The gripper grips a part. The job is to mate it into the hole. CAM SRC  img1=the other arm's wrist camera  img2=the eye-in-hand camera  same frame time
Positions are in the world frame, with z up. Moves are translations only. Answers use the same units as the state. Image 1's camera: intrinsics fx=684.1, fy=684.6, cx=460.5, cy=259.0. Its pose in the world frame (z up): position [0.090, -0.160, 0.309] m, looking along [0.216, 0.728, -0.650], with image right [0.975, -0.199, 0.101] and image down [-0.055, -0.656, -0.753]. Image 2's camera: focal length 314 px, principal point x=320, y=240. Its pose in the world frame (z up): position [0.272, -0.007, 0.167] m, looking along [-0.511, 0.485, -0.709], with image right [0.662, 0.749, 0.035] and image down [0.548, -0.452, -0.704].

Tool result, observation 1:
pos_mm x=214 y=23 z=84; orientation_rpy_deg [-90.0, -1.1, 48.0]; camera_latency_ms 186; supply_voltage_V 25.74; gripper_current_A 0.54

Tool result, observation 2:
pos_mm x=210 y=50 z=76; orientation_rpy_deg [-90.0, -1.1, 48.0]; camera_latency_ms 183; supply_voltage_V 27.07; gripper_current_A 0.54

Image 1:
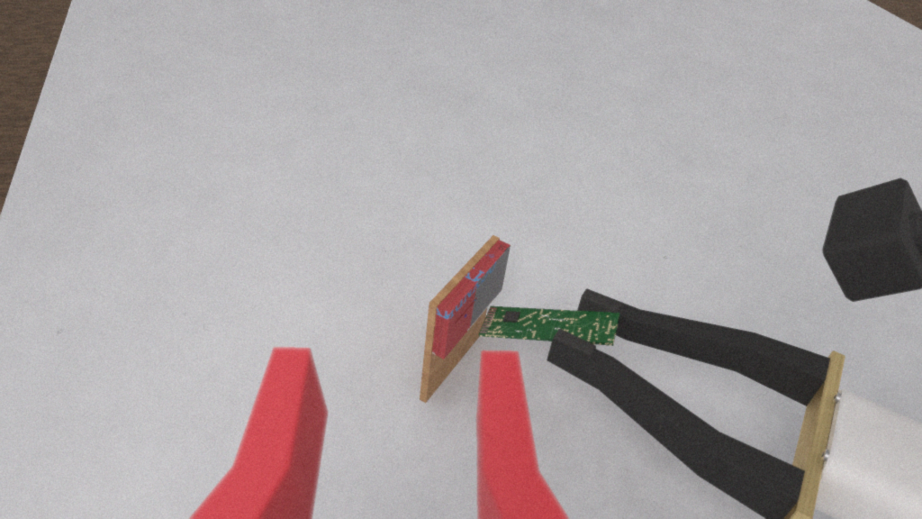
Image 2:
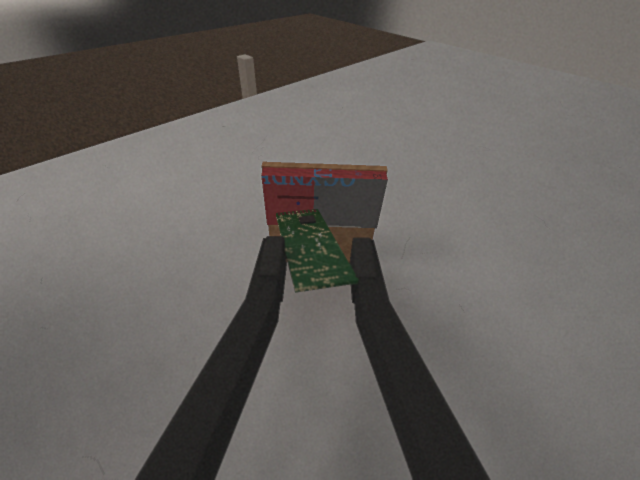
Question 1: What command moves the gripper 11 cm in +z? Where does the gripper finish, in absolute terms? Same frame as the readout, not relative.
x=210 y=50 z=186

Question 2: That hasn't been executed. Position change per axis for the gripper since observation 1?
x=-4 y=27 z=-8
